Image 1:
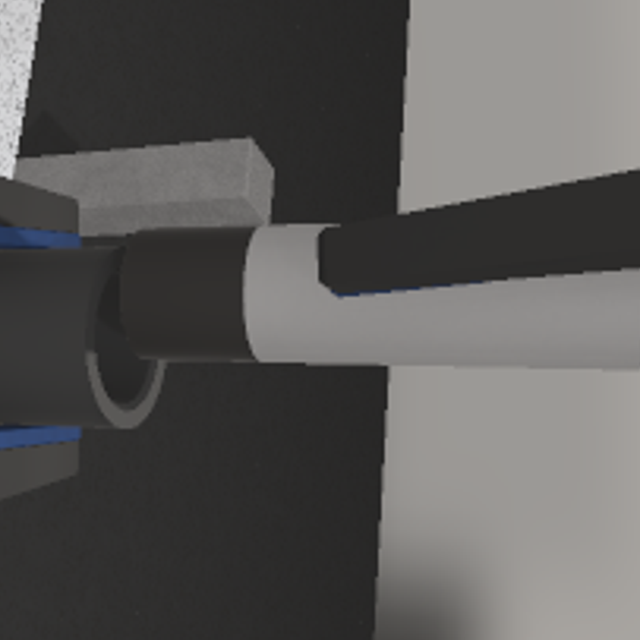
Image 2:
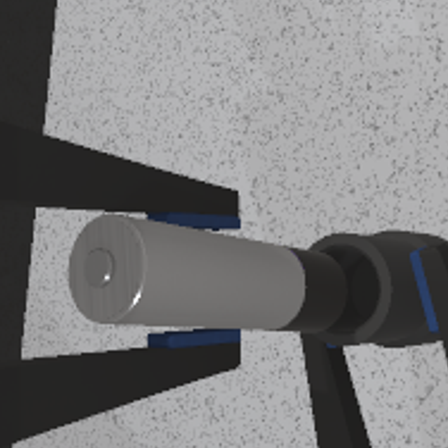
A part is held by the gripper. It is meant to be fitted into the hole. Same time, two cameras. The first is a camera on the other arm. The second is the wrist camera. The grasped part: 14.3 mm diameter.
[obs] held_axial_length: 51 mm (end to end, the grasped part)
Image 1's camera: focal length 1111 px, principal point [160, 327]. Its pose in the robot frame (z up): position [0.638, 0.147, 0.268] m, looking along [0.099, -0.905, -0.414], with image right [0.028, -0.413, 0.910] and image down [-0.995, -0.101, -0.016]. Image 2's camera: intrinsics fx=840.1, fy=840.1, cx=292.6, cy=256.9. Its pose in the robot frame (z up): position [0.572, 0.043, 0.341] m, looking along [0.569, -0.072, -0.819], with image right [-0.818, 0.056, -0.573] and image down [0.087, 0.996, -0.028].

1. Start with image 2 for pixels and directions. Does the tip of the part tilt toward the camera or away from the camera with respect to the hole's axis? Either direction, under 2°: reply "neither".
neither
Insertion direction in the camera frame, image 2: [0.56, 0.03, 0.83]
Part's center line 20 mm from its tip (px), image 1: [324, 293]
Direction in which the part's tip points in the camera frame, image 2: [0.56, 0.10, 0.82]
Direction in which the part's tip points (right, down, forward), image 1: [-0.94, -0.01, 0.35]
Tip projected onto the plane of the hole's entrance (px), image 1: [130, 294]
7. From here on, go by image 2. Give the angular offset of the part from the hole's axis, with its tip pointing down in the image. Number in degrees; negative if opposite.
4
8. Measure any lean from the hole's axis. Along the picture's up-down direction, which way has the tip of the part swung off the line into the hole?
Downward
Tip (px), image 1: [142, 294]
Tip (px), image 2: [313, 292]
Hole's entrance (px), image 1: [129, 337]
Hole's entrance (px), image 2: [340, 289]
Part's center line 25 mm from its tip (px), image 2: [225, 282]
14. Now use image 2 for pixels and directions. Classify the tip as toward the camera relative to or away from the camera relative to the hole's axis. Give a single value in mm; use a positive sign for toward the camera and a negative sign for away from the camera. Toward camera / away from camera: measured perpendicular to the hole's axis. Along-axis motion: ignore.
-4.7
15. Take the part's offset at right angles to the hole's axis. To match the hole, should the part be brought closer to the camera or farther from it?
Closer
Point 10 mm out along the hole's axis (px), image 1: [214, 337]
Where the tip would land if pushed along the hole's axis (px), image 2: [318, 292]
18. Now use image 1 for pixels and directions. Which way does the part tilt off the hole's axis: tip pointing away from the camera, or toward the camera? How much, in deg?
4° toward
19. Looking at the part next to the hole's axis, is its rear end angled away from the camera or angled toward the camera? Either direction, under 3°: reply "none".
Away
